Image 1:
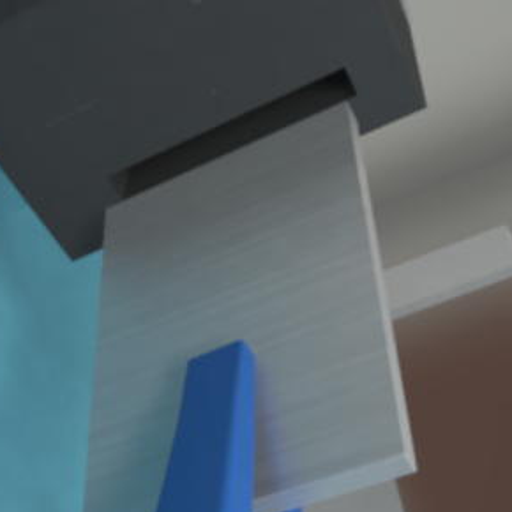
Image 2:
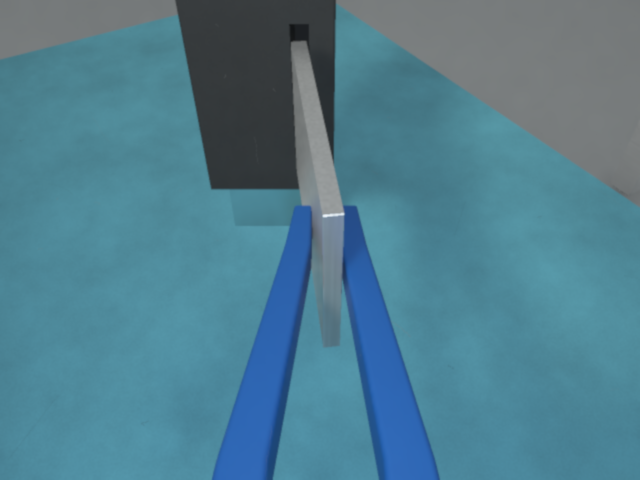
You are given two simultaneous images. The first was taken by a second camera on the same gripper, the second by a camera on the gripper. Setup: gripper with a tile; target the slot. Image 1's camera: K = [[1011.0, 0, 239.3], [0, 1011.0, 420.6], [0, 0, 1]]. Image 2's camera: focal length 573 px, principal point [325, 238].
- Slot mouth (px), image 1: [227, 137]
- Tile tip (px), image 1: [226, 165]
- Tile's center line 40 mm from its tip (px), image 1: [232, 310]
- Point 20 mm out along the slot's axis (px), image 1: [223, 190]
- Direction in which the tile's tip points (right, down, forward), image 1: [-0.03, -0.78, 0.62]
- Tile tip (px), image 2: [300, 111]
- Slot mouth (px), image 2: [301, 95]
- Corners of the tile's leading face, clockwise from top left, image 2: [290, 41], [306, 40], [309, 169], [296, 170]
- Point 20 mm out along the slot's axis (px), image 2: [299, 126]
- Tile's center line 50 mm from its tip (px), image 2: [317, 205]
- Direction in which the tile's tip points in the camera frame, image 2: [-0.13, -0.71, 0.69]
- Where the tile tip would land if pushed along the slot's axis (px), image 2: [301, 94]
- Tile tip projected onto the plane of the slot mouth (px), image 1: [228, 137]

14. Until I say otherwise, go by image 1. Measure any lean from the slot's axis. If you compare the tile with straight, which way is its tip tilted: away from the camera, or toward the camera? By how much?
Toward the camera, 6 degrees

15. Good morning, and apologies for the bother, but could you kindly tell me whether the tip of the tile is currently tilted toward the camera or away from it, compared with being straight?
Toward

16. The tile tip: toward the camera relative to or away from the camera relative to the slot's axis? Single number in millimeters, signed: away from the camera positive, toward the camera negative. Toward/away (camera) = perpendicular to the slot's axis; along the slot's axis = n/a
0.0
